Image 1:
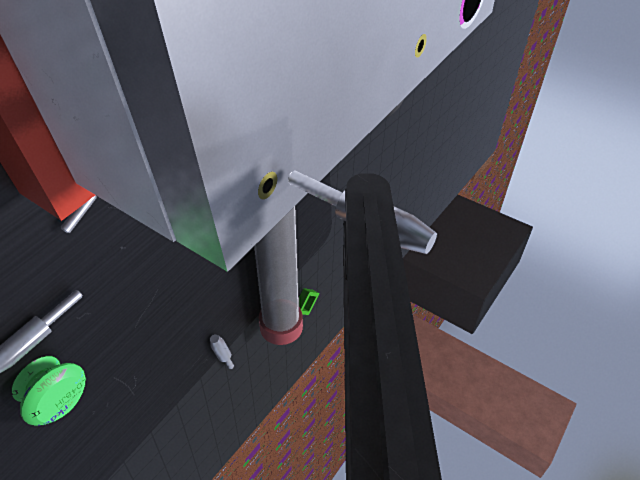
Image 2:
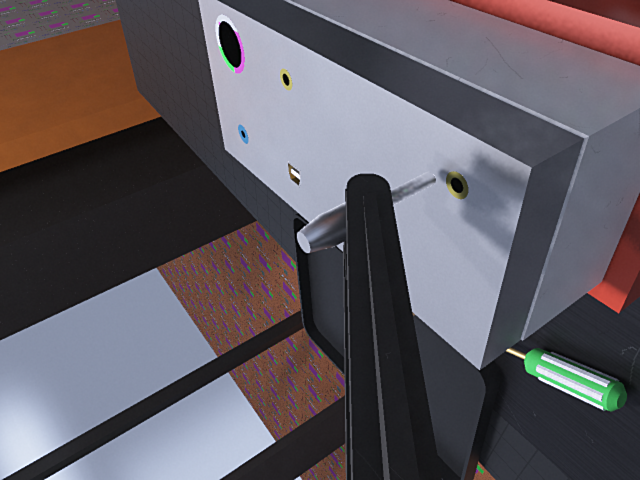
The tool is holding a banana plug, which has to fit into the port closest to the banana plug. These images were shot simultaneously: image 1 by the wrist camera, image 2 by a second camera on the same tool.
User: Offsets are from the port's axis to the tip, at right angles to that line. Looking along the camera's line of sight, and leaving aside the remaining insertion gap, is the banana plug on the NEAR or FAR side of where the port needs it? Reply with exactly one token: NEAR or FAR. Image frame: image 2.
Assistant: FAR

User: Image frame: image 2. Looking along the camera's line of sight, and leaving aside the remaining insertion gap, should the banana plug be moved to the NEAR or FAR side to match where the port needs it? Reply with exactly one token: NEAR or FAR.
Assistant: NEAR

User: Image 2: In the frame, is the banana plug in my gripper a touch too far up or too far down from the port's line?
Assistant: up

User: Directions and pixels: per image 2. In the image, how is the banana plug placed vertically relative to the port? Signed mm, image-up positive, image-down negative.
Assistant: +5 mm

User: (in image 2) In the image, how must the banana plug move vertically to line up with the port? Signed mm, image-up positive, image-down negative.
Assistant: -5 mm
